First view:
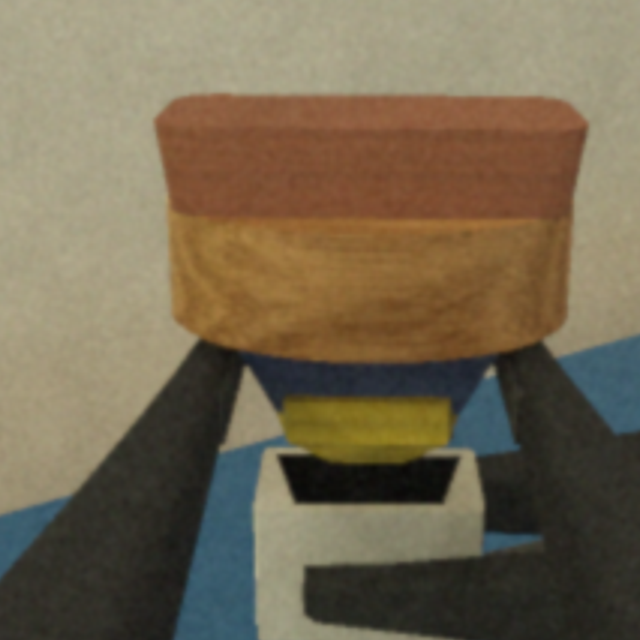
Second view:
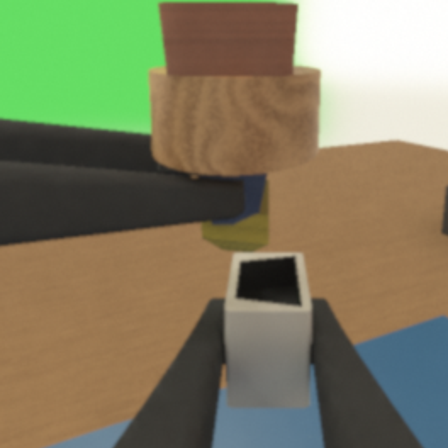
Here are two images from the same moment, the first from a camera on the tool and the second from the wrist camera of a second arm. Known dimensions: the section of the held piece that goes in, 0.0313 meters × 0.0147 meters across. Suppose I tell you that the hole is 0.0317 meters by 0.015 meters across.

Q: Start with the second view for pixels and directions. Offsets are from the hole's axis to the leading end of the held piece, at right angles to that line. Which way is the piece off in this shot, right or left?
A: It's off to the left.

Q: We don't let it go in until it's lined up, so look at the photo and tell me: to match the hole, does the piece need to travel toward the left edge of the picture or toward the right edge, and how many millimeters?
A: Toward the right edge, 7.2 mm

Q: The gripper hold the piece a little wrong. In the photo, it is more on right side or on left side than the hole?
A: Left side
